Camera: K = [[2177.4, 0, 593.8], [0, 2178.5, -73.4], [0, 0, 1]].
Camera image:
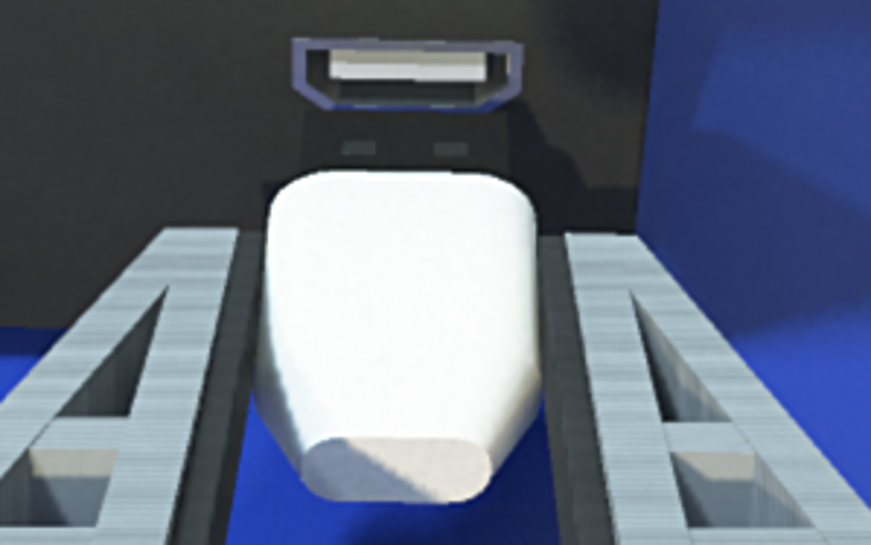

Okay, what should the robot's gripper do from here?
It's lined up and straight, so guide it straight in.
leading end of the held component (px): x=405, y=133
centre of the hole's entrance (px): x=407, y=78
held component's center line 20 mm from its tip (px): x=399, y=339
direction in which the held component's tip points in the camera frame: [-0.05, -0.57, 0.82]
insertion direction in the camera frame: [-0.05, -0.57, 0.82]
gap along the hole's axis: 6.1 mm
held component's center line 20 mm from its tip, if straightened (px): x=400, y=339
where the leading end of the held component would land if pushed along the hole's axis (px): x=407, y=78
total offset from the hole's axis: 0.0 mm
